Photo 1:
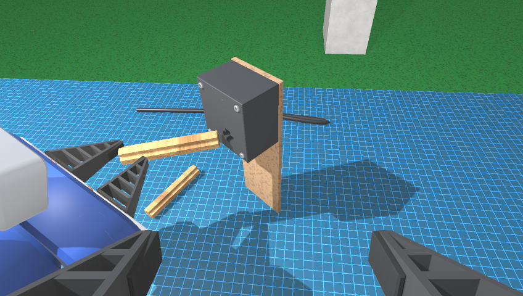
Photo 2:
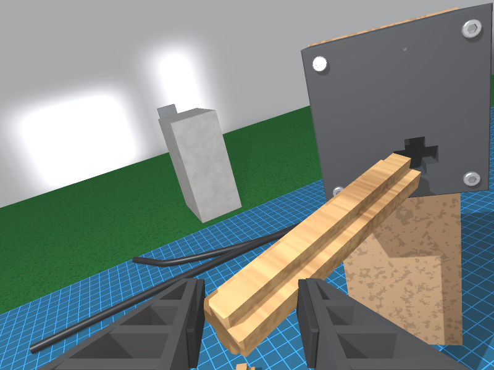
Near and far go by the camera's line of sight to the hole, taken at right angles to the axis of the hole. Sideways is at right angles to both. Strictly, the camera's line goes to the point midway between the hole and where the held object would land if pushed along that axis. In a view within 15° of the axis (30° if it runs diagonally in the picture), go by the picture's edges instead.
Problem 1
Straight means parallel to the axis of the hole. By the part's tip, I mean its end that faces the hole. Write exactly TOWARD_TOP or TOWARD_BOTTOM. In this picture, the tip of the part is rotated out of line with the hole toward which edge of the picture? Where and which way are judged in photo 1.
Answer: TOWARD_BOTTOM
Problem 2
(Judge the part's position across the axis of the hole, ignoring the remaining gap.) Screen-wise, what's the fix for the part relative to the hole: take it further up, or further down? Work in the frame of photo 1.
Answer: Take it further down on the screen.
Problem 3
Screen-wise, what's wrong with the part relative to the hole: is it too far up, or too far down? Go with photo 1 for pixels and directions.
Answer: It's too far up on the screen.
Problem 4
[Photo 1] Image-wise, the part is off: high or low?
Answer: High
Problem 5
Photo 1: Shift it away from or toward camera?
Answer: Toward
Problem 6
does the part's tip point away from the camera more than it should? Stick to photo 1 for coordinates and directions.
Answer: no
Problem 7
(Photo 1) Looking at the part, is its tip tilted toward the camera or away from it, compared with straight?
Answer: toward
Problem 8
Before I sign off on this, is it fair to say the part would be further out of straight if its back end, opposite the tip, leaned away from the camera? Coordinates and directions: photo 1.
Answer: Yes
